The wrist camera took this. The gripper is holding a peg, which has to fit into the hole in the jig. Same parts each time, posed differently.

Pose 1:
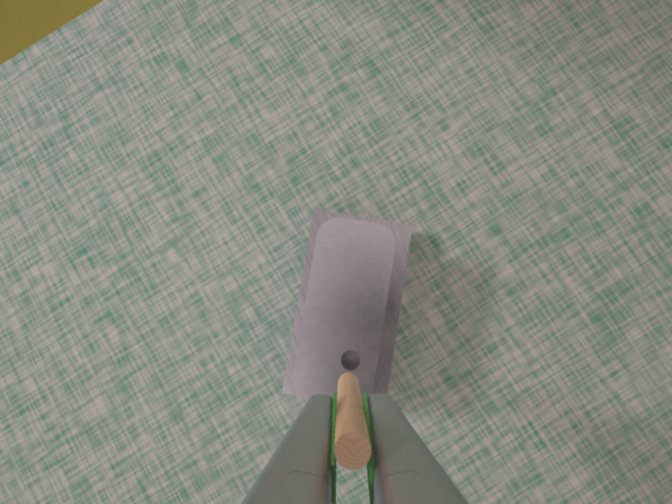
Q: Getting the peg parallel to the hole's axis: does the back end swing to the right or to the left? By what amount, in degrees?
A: Left, 3°
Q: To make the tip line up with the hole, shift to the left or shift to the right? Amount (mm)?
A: 0.0 mm
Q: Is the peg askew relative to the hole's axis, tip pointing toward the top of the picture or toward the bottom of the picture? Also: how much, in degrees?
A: 0°
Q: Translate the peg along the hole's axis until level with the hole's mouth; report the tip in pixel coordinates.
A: (350, 369)
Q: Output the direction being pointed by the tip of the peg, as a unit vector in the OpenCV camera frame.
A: [0.02, 0.11, 0.99]

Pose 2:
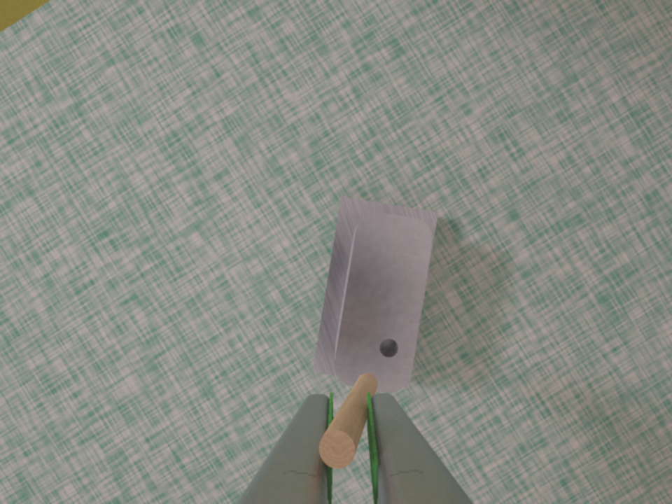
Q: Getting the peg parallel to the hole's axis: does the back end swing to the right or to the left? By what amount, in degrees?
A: Right, 9°
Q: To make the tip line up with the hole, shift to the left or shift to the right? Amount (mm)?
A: Right, 10.4 mm
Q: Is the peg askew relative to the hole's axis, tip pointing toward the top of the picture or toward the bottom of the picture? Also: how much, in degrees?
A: Down, 6°
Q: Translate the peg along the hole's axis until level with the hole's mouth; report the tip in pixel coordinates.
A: (362, 355)
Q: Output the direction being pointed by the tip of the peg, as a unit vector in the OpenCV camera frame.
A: [0.17, 0.11, 0.98]

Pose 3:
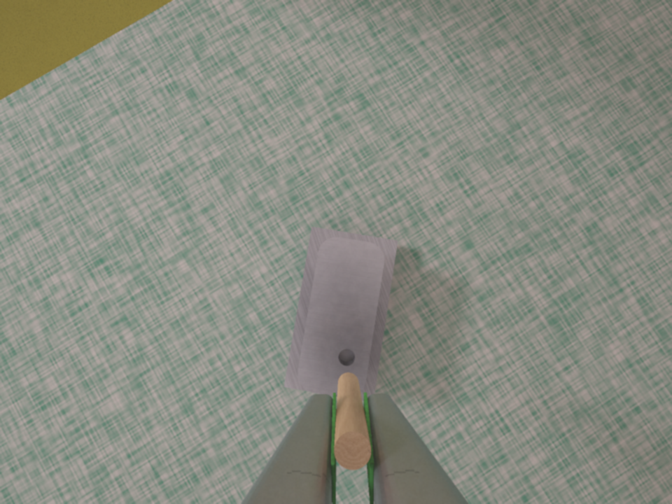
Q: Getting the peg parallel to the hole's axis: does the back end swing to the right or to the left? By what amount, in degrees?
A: 0°
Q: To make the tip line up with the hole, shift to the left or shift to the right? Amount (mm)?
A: 0.0 mm
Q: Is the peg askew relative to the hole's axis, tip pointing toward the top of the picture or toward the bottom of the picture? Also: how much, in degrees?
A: 0°
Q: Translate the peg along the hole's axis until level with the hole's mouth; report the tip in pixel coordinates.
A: (346, 357)
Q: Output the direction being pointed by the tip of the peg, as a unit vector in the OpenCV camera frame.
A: [0.02, 0.11, 0.99]

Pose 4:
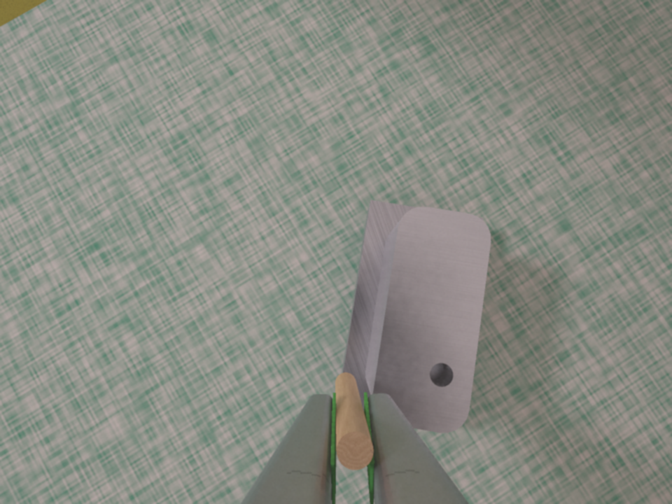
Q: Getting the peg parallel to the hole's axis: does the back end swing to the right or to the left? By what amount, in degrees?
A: Left, 1°
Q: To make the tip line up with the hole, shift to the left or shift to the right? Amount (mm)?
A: Right, 29.5 mm
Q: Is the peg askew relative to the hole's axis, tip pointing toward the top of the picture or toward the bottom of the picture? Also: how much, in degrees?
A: 0°
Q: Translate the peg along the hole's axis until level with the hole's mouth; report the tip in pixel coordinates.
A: (345, 382)
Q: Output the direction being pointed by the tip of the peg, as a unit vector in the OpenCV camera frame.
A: [-0.01, 0.10, 0.99]

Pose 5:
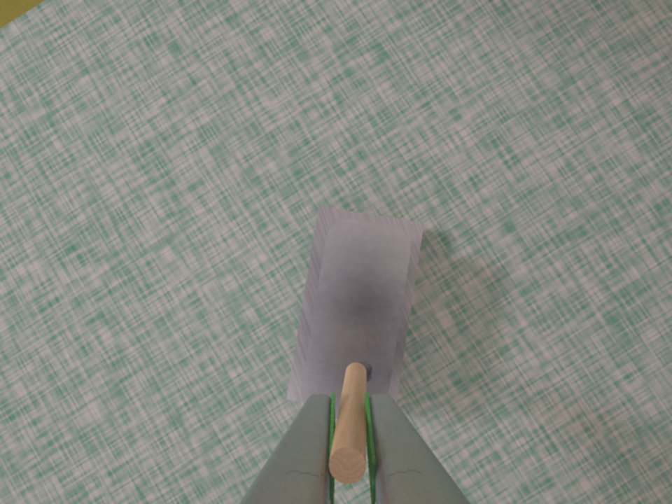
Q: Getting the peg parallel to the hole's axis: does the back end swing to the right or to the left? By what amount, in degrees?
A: Right, 2°
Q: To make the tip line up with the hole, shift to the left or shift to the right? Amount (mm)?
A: Right, 2.3 mm
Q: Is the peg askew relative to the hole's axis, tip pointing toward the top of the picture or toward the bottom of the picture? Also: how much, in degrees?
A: Up, 3°
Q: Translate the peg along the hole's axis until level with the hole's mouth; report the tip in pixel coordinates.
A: (355, 362)
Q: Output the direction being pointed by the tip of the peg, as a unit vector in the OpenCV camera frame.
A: [0.07, 0.00, 1.00]
